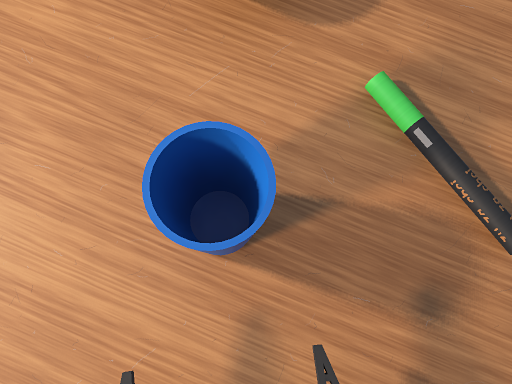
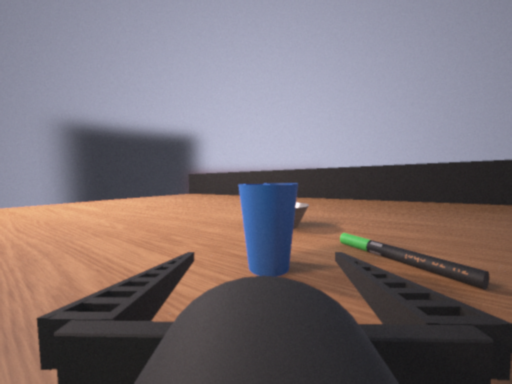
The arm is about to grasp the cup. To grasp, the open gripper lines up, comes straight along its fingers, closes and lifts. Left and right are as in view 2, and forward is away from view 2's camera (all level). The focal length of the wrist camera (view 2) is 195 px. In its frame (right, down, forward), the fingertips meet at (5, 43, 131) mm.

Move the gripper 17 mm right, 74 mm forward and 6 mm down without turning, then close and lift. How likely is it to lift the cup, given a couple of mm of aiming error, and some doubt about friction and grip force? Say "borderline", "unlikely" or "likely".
borderline

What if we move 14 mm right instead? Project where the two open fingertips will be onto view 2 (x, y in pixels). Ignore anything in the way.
(215, 255) and (355, 256)

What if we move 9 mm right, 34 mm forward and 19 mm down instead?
(218, 261) and (328, 261)
